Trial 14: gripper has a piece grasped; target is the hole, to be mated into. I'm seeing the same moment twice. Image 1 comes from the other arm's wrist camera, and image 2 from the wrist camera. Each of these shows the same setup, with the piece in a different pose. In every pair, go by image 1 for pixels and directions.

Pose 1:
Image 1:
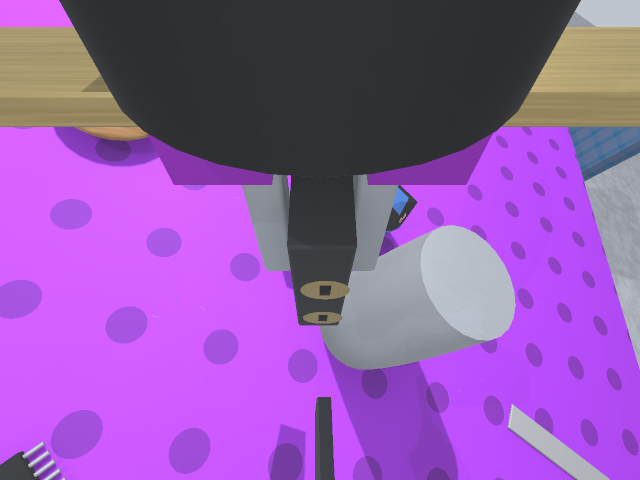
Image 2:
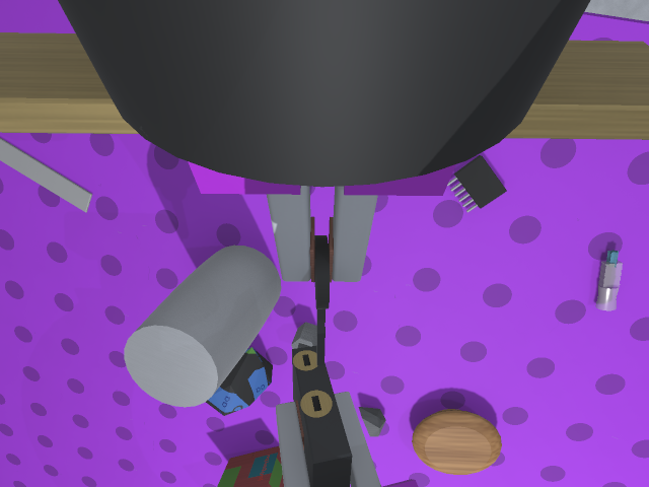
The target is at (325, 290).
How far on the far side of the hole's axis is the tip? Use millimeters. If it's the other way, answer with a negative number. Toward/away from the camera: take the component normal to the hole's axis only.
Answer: -4

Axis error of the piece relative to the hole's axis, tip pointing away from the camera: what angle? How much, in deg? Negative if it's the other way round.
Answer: +1

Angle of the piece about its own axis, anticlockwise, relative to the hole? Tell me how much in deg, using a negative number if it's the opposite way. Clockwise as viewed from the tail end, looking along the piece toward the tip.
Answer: -9
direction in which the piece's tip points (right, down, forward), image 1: [-0.01, -0.86, 0.51]

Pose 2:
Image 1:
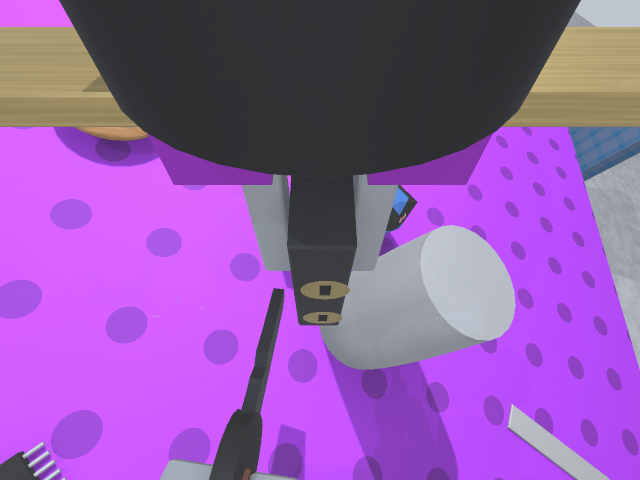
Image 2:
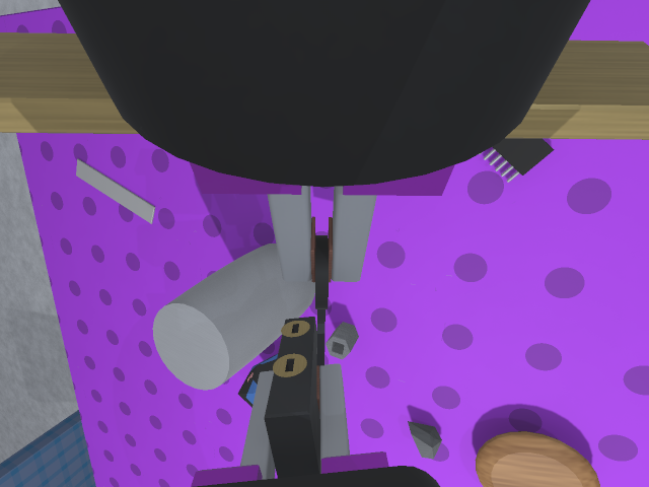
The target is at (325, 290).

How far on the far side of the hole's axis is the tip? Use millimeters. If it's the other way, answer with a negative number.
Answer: -1

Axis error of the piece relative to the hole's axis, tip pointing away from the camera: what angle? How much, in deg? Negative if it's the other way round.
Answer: +7

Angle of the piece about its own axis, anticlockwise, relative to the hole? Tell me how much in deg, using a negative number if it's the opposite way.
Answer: +1
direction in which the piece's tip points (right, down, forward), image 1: [0.13, -0.79, 0.61]
